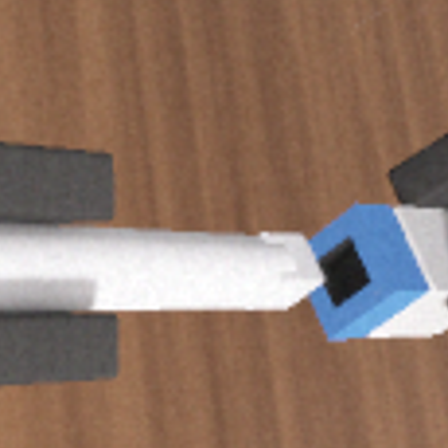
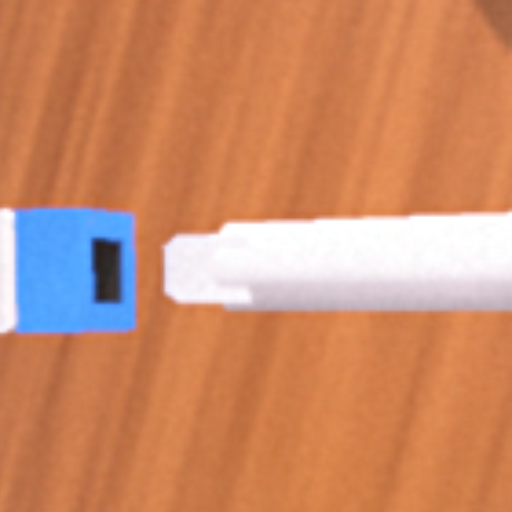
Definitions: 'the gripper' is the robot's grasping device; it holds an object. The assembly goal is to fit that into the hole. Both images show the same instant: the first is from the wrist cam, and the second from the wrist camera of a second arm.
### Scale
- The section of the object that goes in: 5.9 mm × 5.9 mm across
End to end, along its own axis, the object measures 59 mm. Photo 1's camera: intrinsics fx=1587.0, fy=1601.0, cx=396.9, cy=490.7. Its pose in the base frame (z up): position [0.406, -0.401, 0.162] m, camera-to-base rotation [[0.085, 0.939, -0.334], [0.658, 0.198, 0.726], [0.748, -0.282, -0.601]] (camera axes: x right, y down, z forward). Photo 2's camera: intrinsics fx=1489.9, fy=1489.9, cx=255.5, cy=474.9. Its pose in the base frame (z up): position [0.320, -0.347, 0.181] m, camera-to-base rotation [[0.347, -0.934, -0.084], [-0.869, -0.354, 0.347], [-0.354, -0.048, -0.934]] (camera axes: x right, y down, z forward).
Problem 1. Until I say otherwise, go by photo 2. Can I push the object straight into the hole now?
Yes. It's lined up and straight, so slide it straight in.
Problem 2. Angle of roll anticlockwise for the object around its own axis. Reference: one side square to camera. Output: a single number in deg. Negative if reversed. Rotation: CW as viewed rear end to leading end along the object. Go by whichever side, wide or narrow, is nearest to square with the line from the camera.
-1.5
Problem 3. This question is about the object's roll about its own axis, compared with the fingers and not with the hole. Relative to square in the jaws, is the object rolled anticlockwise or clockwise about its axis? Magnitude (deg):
Anticlockwise, 29.1 deg
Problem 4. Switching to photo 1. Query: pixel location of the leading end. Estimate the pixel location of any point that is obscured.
[305, 272]
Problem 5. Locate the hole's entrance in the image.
[342, 272]
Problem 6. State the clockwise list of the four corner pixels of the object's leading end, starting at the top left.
[285, 265], [310, 246], [324, 278], [299, 297]
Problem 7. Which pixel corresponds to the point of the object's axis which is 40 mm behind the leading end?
[29, 267]
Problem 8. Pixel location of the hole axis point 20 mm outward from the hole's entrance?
[225, 271]
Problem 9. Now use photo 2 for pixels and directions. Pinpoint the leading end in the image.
[173, 269]
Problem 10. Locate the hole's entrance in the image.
[107, 271]
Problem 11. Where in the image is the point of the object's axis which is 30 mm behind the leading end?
[491, 263]
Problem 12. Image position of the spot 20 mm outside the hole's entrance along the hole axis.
[306, 267]
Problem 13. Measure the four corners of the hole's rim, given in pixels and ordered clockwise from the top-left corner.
[91, 237], [122, 239], [123, 303], [92, 303]
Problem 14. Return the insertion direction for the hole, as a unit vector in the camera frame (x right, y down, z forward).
[-0.93, -0.04, 0.38]
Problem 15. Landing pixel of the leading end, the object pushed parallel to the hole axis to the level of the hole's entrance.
[107, 270]
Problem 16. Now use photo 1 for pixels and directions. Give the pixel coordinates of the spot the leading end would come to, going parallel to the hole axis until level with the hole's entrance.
[342, 272]
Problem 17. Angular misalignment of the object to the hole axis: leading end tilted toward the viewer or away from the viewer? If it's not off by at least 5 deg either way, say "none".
none
